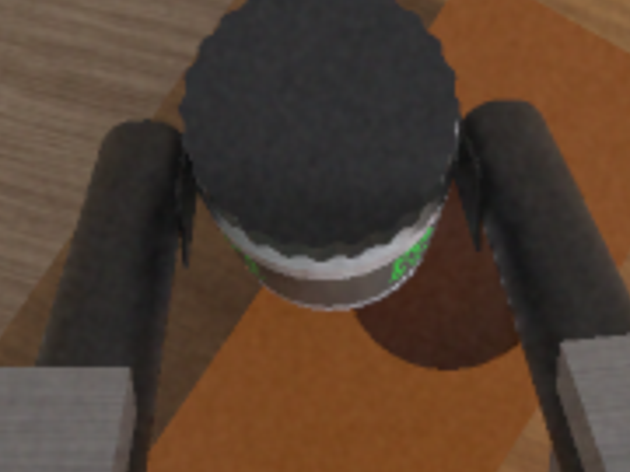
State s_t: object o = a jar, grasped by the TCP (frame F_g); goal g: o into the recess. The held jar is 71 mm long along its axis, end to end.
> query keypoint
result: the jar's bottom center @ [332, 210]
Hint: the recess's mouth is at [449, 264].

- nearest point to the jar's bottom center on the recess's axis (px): [451, 259]

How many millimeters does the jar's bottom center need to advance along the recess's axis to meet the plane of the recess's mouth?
Can't tell exactly when looking along the axis: probably 0 to 20 mm. A side view would help.
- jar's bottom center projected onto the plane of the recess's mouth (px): [334, 216]

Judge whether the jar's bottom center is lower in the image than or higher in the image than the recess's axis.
higher

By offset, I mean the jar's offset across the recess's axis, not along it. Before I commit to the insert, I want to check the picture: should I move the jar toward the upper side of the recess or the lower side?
Move it toward the lower side in the picture.
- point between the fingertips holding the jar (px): [323, 141]
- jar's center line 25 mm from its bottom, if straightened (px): [323, 188]

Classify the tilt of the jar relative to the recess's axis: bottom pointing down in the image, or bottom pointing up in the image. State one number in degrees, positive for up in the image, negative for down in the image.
-2

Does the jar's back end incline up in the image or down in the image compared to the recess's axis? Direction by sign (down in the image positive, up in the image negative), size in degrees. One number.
-2

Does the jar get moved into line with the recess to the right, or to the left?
right

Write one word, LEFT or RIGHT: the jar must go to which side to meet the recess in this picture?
RIGHT
